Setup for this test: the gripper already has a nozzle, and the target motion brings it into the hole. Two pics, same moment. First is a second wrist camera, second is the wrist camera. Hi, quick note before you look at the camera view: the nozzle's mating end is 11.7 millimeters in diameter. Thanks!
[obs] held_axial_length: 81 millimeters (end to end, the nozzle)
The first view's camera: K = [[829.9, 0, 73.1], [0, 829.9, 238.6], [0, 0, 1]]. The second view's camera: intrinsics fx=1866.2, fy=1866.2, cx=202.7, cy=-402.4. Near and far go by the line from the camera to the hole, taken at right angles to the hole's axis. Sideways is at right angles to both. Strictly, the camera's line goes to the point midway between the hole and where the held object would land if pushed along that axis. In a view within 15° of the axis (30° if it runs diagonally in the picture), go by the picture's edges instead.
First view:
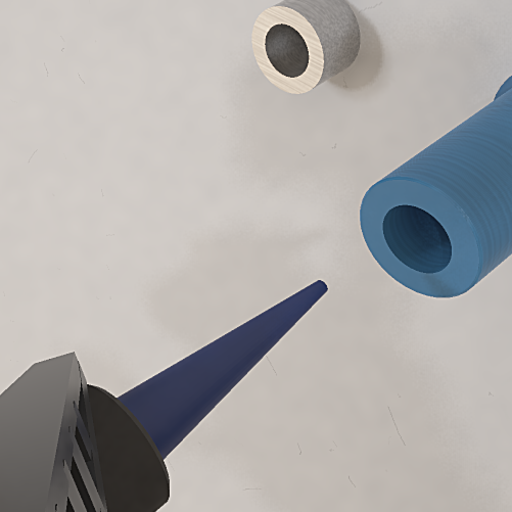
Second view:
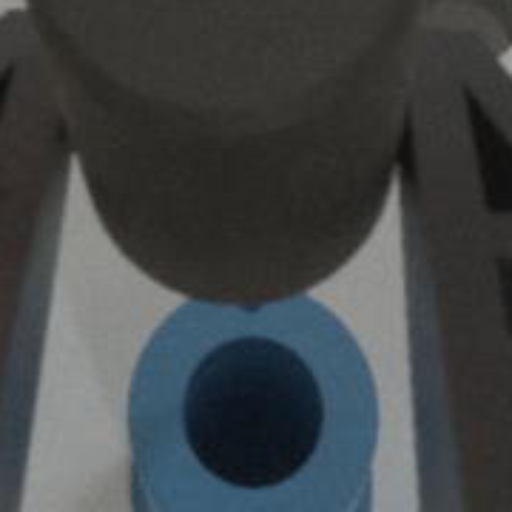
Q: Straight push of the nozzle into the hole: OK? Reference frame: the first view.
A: No. Shift the nozzle 3 mm down in the image and 5 mm closer to the camera. Then push it straight in.
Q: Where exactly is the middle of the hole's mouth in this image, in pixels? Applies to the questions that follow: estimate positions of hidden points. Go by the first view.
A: (416, 239)
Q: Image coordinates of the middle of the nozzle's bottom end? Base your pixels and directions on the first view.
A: (322, 286)
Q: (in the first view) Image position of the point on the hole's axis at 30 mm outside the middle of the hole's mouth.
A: (296, 330)
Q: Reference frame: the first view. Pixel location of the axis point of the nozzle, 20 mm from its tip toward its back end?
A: (238, 351)
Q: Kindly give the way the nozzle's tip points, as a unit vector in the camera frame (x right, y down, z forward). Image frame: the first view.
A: [0.77, -0.49, 0.41]
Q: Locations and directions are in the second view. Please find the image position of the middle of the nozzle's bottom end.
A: (251, 299)
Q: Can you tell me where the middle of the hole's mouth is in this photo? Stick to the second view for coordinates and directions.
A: (252, 411)
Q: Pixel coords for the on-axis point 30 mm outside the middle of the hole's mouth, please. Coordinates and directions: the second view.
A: (254, 342)
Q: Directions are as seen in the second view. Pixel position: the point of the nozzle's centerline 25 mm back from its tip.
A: (245, 222)
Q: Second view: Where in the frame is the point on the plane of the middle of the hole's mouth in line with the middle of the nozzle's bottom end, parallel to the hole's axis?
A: (250, 341)
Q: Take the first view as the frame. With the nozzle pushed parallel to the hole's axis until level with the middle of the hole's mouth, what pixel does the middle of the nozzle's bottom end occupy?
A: (386, 237)
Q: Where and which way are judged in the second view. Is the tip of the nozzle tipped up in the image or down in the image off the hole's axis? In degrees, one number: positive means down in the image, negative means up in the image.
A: 0.0
